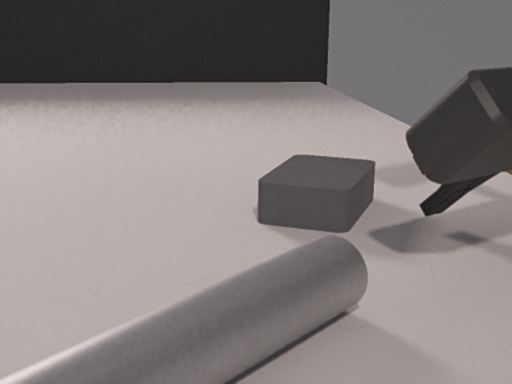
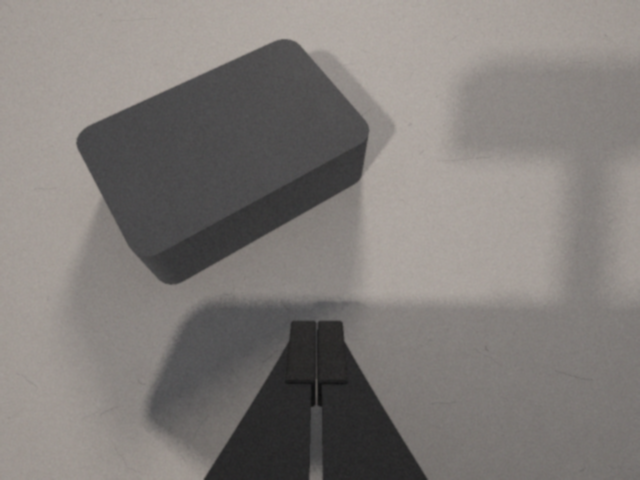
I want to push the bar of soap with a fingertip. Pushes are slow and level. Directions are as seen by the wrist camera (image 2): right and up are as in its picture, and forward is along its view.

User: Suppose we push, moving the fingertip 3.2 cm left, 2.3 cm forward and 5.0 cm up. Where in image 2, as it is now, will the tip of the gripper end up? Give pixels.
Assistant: (224, 176)

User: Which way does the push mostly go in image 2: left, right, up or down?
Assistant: up

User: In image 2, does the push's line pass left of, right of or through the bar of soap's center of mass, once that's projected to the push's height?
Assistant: Left of it

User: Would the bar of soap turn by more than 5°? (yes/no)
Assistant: yes

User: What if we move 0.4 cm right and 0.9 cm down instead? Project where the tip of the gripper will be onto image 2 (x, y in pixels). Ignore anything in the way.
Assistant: (329, 361)

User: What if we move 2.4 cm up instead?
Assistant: (316, 251)

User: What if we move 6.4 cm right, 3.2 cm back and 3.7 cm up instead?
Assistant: (594, 197)
